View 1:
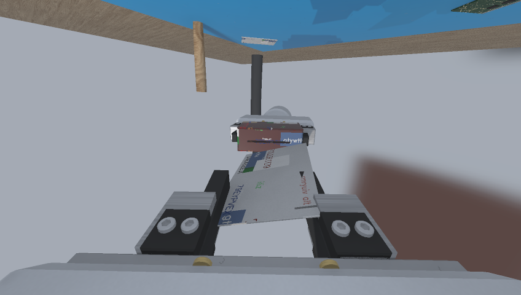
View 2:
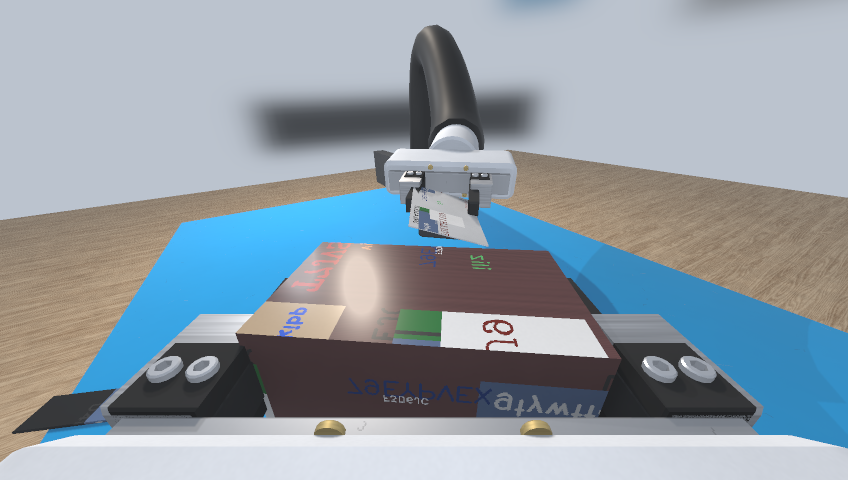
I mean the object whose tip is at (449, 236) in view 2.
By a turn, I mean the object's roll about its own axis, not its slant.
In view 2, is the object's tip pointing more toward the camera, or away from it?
toward
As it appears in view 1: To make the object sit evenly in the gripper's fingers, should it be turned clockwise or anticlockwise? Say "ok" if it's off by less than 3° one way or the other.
clockwise
